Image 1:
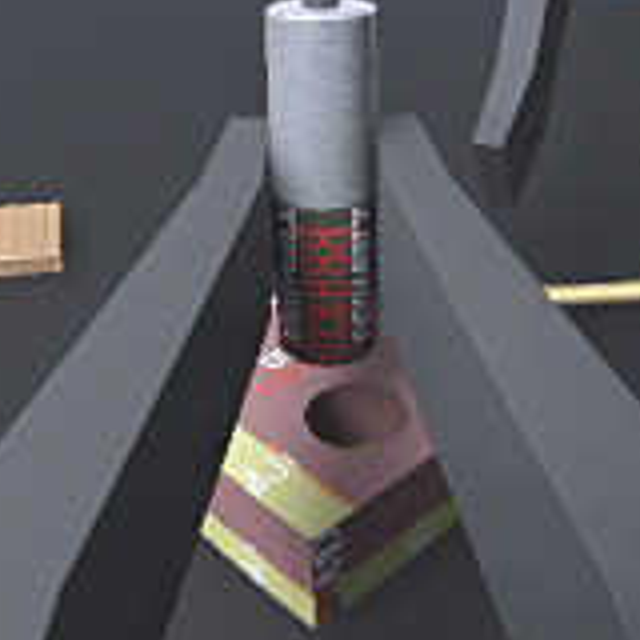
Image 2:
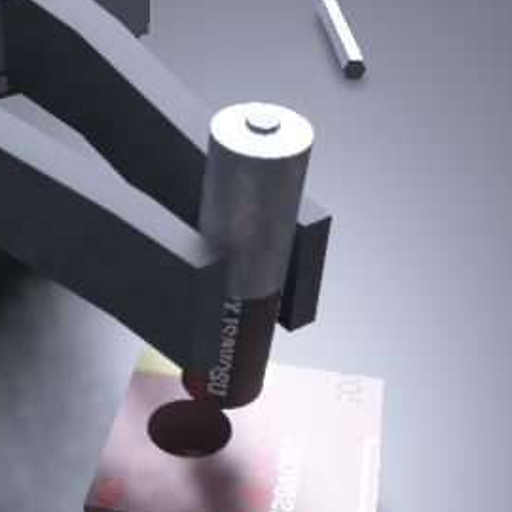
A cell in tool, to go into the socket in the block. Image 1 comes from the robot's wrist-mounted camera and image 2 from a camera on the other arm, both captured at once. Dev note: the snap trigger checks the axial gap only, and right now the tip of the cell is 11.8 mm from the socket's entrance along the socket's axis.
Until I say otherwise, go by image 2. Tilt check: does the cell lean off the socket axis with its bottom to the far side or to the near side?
far side

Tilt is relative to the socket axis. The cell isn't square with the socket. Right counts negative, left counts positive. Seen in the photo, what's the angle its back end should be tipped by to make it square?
3°

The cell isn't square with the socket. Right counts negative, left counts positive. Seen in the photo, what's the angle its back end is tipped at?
-3°

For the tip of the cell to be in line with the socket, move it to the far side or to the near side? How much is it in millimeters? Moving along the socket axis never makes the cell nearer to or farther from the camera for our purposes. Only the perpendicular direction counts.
far side, 0.1 mm

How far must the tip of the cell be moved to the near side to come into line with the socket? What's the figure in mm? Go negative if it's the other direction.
-0.1

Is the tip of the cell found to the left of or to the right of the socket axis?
right

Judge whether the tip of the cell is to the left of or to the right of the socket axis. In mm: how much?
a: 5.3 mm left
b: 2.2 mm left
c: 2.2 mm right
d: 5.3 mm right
d
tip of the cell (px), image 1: (327, 342)
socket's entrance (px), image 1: (356, 414)
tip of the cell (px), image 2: (221, 380)
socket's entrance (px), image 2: (189, 427)
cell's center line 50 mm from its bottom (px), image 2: (262, 127)
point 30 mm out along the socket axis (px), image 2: (195, 293)
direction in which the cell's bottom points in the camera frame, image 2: [-0.03, 0.73, 0.69]
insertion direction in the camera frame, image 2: [0.03, 0.78, 0.62]
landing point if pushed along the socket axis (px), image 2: (218, 430)
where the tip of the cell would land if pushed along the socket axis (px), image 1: (329, 400)

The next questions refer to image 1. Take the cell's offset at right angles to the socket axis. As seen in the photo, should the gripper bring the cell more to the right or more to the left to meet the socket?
It should bring it more to the right.
